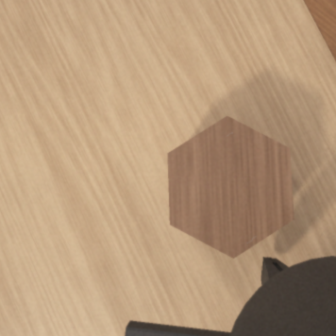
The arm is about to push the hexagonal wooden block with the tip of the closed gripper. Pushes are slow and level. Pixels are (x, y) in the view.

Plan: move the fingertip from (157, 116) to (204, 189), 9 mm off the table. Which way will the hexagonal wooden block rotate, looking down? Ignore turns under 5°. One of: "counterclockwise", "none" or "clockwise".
counterclockwise
